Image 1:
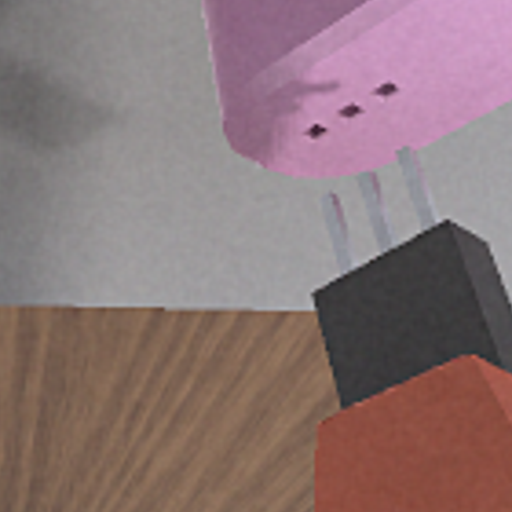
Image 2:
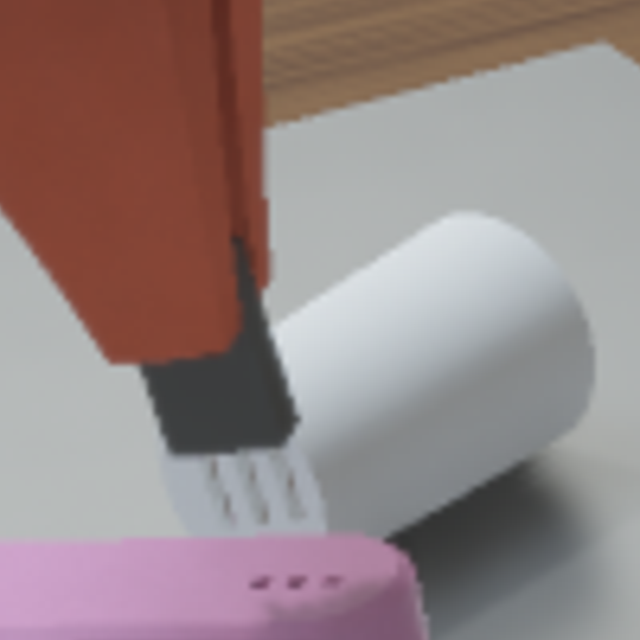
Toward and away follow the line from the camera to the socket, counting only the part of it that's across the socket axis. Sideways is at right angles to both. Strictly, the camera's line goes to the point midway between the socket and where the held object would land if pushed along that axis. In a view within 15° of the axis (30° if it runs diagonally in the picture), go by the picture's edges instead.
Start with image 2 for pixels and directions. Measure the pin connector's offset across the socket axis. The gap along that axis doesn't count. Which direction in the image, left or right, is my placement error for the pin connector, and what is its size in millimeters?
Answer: Left, 2 mm

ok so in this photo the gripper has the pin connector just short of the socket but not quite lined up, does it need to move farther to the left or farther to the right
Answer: farther to the right

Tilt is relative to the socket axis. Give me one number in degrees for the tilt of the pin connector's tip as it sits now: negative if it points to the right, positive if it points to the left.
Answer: -5.7°

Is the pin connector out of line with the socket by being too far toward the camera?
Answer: Yes
